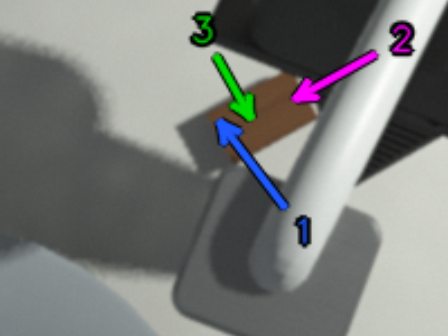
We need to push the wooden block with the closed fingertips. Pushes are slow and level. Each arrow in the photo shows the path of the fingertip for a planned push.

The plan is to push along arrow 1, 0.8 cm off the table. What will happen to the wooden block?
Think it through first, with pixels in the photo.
The push goes from (283, 206) to (220, 123).
In the photo, it goes mostly up.
The center of mass is at (262, 116).
The push's line passes left of the center of mass.
Pushing up, left of the center of mass, turns it clockwise.
Answer: It slides, and turns clockwise by about 55° (seen from above).
